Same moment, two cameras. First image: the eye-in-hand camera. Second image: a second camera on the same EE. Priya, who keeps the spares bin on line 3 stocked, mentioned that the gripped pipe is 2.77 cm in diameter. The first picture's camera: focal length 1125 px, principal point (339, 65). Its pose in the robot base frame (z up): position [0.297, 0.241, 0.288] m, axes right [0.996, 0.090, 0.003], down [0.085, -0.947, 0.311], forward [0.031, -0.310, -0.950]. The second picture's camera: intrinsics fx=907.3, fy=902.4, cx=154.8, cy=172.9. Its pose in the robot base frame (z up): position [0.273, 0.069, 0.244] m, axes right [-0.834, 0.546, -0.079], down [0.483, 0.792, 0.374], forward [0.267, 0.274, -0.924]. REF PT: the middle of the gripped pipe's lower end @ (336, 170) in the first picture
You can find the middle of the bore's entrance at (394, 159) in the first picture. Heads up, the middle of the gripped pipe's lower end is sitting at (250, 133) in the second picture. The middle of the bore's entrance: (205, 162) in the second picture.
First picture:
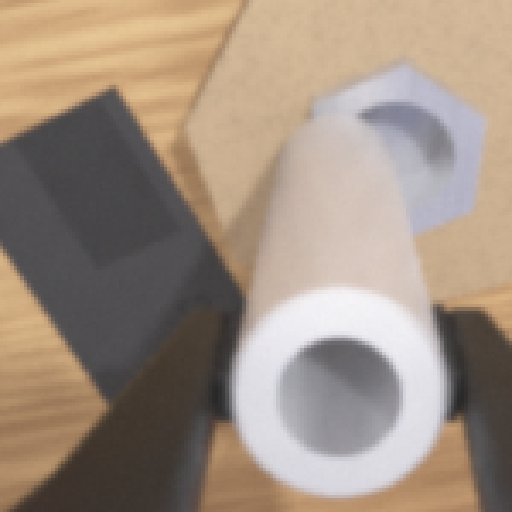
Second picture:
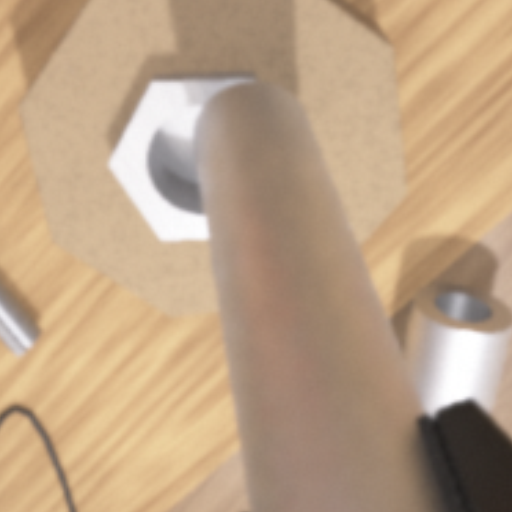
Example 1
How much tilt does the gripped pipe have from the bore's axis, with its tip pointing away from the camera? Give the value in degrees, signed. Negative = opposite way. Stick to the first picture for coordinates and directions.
11

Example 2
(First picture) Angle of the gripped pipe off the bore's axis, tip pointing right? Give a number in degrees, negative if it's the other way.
-1

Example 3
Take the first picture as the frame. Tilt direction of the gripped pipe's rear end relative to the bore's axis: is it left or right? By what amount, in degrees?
Right, 1°

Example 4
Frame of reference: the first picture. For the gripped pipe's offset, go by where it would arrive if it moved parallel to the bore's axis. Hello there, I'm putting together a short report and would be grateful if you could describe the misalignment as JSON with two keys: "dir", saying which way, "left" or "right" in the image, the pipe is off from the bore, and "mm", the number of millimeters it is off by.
{"dir": "left", "mm": 14.3}

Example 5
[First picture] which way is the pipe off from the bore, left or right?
left
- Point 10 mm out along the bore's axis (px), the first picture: (396, 175)
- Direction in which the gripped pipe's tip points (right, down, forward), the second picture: [-0.04, -0.51, 0.86]
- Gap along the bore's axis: 4.8 mm
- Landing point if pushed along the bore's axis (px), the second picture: (250, 126)
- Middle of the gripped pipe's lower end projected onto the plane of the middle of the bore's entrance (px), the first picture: (336, 162)

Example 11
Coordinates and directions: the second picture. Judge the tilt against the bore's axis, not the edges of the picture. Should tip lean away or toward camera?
away

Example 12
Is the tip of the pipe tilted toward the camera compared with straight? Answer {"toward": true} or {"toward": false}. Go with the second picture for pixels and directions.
{"toward": true}

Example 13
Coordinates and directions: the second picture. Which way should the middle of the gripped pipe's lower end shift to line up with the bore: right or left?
Left

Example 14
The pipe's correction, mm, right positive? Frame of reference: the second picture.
-10.7 mm
